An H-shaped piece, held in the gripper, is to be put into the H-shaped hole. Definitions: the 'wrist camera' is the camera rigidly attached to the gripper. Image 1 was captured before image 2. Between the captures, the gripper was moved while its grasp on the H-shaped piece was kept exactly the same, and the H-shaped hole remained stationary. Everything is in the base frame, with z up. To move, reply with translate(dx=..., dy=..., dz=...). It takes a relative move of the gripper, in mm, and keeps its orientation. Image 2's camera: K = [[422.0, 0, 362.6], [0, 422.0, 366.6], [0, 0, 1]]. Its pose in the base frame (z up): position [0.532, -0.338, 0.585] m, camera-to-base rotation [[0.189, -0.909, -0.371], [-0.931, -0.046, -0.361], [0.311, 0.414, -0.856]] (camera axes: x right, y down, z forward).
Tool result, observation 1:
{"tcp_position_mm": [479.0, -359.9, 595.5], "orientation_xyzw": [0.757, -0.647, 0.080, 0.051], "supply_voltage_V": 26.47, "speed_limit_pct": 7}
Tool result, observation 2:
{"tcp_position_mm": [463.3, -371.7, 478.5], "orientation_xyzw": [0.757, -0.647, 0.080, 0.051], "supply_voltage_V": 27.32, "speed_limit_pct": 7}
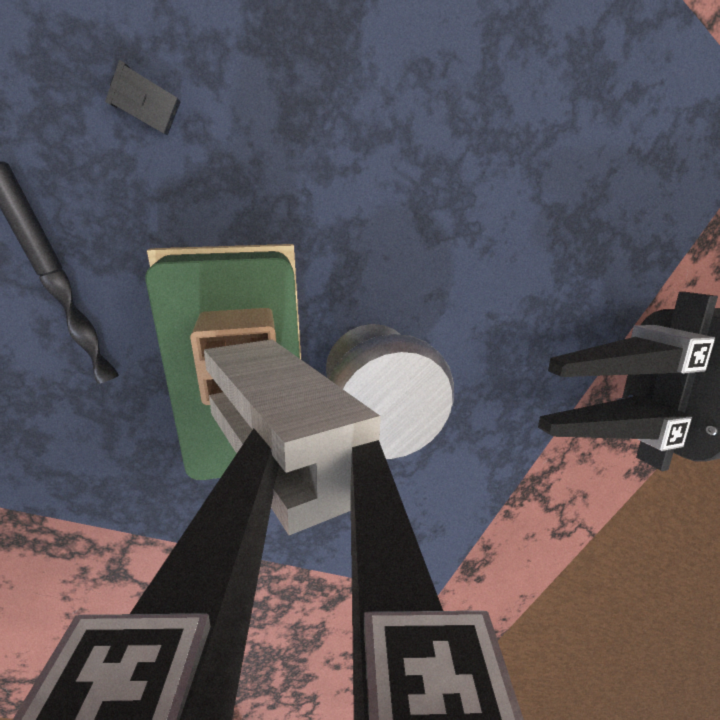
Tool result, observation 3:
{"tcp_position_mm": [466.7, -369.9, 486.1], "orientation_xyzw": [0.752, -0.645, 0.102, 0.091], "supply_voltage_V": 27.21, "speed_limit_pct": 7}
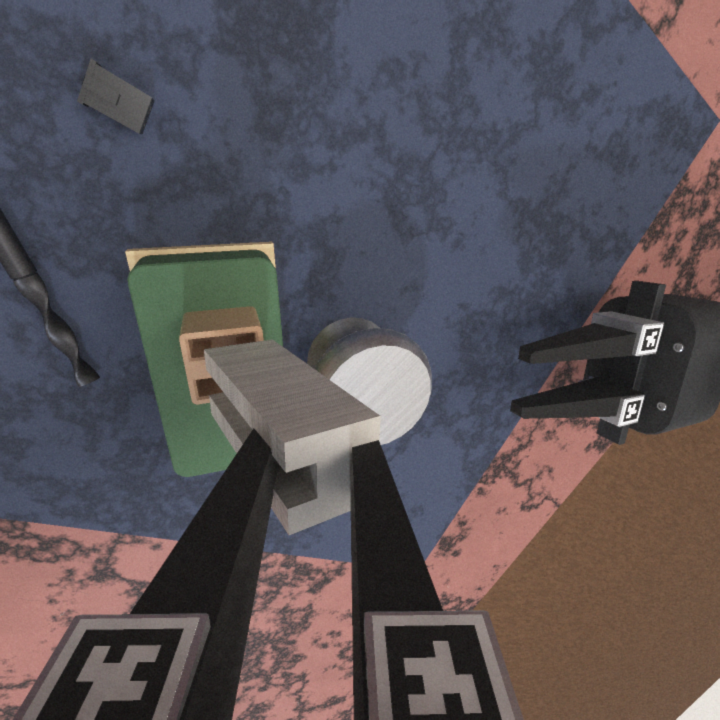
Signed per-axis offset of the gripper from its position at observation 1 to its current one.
[-12.3, -10.0, -109.4]
